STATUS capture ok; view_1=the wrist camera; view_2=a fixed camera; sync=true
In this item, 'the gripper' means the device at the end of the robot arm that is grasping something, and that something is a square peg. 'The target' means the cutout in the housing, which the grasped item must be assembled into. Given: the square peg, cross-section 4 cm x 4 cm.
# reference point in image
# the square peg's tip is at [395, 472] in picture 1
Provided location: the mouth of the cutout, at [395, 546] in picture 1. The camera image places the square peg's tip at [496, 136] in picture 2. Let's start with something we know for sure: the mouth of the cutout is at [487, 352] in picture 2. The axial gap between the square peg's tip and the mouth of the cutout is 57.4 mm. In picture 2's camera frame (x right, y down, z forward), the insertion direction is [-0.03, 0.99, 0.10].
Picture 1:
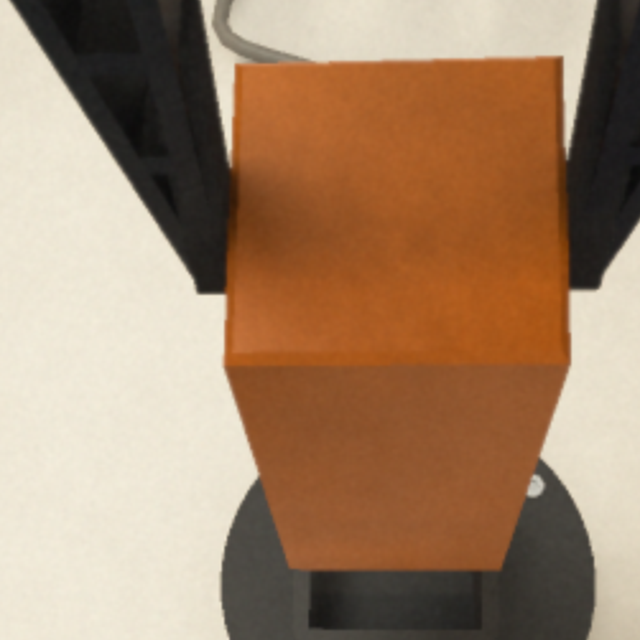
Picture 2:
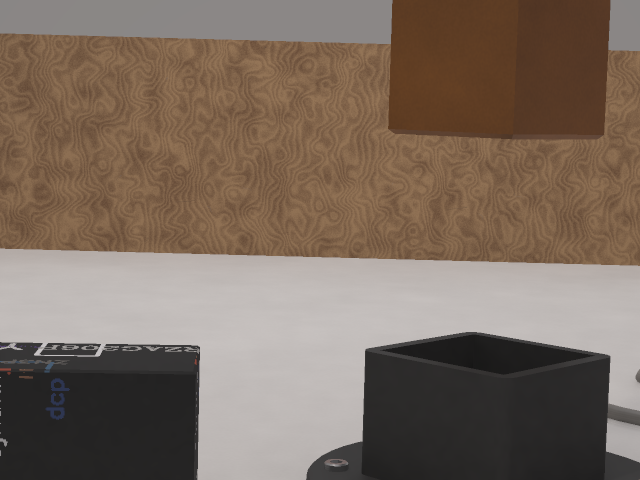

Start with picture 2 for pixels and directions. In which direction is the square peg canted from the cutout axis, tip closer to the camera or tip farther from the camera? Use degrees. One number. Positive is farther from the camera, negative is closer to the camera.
0
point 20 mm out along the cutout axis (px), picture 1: [395, 523]
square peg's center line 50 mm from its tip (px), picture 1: [395, 374]
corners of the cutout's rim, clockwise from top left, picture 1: [312, 465], [480, 465], [482, 630], [308, 629]
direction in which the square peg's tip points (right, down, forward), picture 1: [0.07, 0.23, 0.97]
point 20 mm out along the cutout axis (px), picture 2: [490, 278]
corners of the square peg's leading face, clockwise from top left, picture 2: [394, 133], [482, 134], [597, 139], [511, 139]
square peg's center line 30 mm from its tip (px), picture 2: [500, 20]
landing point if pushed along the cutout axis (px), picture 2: [487, 352]
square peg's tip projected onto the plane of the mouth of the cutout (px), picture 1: [394, 546]
